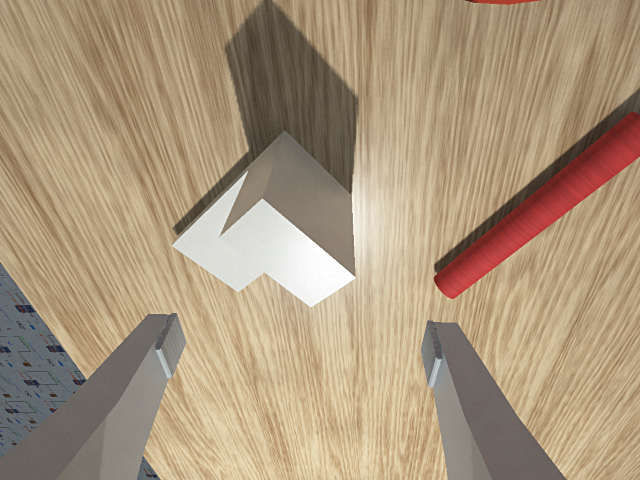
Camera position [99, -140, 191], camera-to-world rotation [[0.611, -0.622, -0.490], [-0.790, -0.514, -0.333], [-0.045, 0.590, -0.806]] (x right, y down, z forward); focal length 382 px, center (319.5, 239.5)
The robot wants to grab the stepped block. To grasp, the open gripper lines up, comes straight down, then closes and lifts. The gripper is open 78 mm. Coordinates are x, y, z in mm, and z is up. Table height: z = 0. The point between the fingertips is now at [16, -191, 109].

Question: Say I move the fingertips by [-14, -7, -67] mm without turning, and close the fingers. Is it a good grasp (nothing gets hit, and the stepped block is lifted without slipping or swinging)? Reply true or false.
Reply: true

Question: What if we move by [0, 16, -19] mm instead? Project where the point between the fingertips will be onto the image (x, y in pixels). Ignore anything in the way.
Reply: [269, 268]

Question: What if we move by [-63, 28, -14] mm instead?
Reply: [159, 352]

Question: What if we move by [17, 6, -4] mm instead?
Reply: [319, 283]

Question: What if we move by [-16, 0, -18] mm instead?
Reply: [280, 316]
